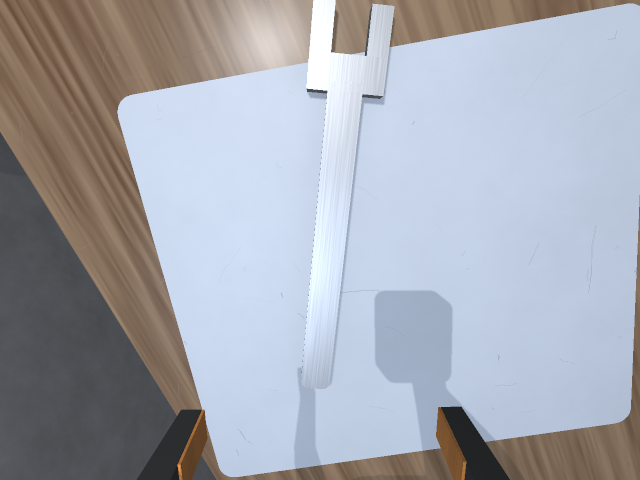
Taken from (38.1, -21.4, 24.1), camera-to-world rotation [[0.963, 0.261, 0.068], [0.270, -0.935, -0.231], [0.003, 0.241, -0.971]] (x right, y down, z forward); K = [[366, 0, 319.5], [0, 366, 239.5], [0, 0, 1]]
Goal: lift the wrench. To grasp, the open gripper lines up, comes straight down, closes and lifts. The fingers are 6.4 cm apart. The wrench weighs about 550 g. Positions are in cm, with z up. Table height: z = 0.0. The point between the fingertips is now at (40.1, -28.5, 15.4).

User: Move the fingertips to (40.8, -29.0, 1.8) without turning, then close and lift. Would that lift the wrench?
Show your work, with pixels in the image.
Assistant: Open fingertips: (277, 278) and (376, 277)
Their height above the table: 1.8 cm
Way in: clear.
Between the pads: nothing. They close 0.6 cm short of it.
Answer: No

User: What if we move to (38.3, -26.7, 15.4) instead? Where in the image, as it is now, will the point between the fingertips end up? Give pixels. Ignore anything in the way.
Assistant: (271, 351)

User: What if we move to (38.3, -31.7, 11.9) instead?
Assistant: (253, 414)

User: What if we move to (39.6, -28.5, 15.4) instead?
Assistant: (303, 418)

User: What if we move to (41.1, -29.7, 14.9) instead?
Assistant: (340, 448)
